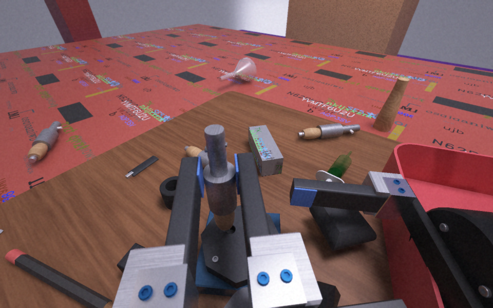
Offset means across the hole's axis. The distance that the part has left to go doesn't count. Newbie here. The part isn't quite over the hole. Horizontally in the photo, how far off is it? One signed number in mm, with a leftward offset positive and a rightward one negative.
+3.7 mm

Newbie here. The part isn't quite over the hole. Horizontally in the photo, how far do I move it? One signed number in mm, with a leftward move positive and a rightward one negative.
-3.7 mm
